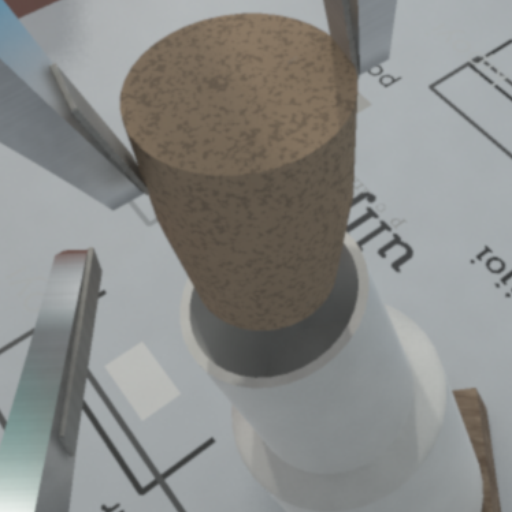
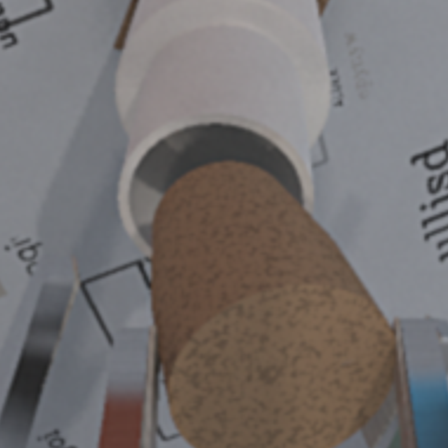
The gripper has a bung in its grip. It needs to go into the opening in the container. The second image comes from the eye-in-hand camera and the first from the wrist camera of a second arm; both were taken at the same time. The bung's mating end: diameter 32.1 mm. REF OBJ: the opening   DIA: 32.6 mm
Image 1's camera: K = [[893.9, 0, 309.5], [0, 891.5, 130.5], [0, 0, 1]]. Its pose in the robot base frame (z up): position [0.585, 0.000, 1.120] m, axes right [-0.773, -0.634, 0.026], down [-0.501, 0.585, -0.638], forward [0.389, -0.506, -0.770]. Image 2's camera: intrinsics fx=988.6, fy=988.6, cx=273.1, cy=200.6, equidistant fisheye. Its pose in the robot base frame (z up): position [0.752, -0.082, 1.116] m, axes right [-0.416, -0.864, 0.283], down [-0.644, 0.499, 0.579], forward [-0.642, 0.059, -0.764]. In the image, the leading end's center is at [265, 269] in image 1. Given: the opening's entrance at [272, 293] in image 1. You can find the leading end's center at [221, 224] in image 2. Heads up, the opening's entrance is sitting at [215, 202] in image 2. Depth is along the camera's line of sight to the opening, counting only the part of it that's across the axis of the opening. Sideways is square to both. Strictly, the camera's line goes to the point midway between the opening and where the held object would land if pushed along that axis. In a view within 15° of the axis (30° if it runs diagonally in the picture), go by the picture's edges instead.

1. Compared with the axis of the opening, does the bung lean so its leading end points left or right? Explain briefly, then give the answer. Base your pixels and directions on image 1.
Leading end at [265, 269]
30 mm back along its center line: [248, 153]
If it were straight, that would be at [206, 171]
The difference has a component of 44.9 px right
At about 6.55 px/mm, that's 44.9 / 6.55 = 6.9 mm
Its back end leans asin(6.9 / 30) = 13° that way, so its leading end points left
Final answer: left

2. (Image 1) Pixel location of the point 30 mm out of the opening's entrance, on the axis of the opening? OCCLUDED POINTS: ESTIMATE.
[216, 204]

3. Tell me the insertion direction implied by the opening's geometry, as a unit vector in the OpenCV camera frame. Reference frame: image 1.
[0.26, 0.61, 0.74]

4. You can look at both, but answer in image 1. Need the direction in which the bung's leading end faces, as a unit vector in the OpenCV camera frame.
[0.05, 0.70, 0.71]

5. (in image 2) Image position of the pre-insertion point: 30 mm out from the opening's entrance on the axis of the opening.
[210, 297]

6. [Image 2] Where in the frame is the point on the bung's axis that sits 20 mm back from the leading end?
[247, 288]

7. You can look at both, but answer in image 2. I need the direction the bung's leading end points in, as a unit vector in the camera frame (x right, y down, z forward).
[-0.25, -0.49, 0.83]

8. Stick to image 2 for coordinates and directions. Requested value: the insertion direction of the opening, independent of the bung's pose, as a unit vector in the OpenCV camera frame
[-0.02, -0.51, 0.86]

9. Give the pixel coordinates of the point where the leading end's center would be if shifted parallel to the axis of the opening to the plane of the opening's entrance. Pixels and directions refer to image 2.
[223, 202]

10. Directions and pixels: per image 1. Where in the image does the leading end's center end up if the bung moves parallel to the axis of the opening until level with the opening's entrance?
[278, 290]
